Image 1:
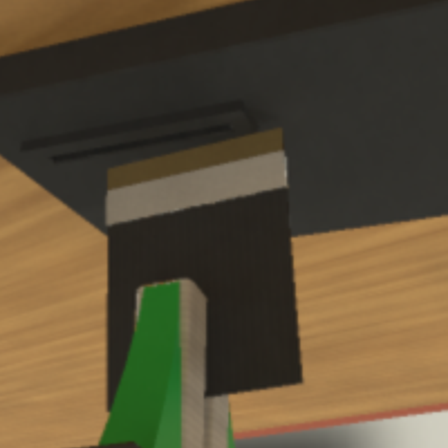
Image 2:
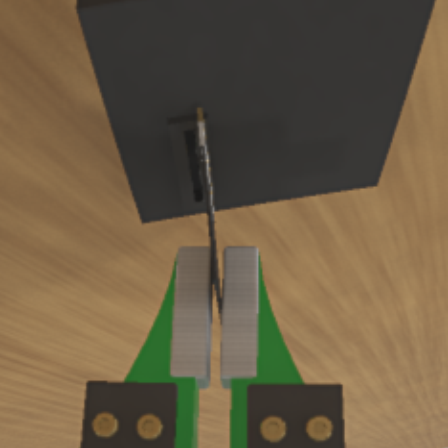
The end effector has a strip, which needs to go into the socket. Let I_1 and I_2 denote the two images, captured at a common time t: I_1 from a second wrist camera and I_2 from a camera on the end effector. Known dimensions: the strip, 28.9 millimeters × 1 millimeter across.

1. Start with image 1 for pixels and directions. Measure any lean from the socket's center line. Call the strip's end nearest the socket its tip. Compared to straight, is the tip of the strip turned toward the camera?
No
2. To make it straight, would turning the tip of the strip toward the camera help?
Yes
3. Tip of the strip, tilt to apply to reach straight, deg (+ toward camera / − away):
5°
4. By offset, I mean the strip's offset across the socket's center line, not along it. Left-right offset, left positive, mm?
-8.3 mm
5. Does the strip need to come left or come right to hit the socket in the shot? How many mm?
Left, 8.3 mm
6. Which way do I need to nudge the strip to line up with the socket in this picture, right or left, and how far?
Left, 8.3 mm
